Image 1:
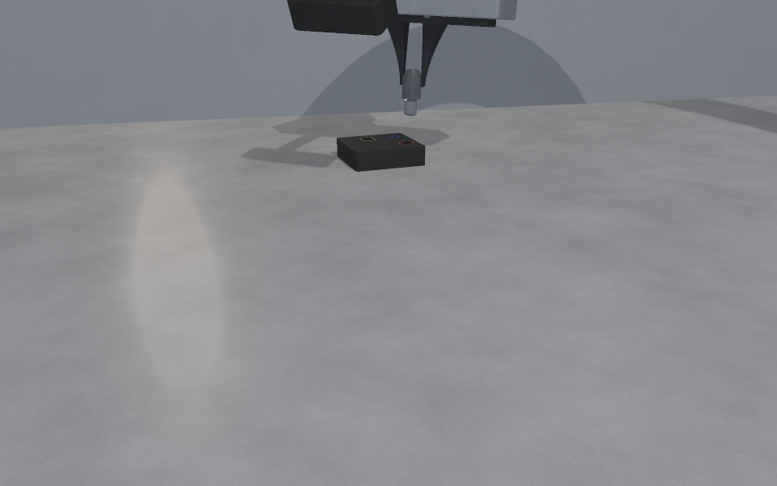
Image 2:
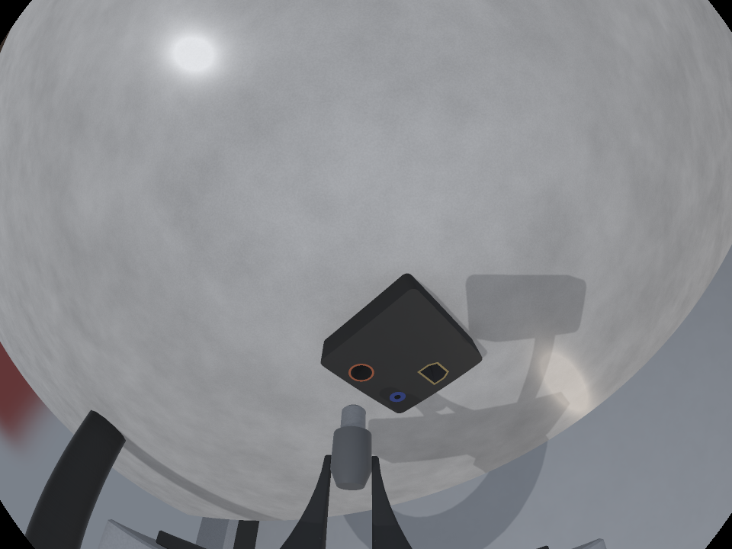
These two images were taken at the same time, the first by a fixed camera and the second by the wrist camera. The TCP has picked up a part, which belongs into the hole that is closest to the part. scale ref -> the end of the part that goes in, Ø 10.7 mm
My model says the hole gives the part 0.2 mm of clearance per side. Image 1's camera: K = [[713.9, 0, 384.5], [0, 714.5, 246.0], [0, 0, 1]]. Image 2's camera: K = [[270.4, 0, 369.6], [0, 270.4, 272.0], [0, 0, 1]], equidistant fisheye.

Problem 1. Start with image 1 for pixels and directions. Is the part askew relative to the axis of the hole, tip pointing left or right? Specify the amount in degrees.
Left, 4 degrees
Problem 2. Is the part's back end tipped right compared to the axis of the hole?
Yes
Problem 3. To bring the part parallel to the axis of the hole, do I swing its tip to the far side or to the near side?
Far side
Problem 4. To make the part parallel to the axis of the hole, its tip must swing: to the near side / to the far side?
Far side
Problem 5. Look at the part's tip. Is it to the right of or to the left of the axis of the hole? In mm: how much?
Right, 3.4 mm
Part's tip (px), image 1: [410, 115]
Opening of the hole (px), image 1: [406, 142]
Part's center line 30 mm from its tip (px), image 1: [412, 79]
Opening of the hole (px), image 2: [361, 372]
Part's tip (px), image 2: [353, 409]
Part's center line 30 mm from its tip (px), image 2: [351, 469]
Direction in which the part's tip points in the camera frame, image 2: [0.00, -0.46, 0.89]
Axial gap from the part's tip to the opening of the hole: 23.8 mm
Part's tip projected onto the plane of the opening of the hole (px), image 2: [354, 372]
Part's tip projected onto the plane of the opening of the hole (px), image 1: [410, 143]
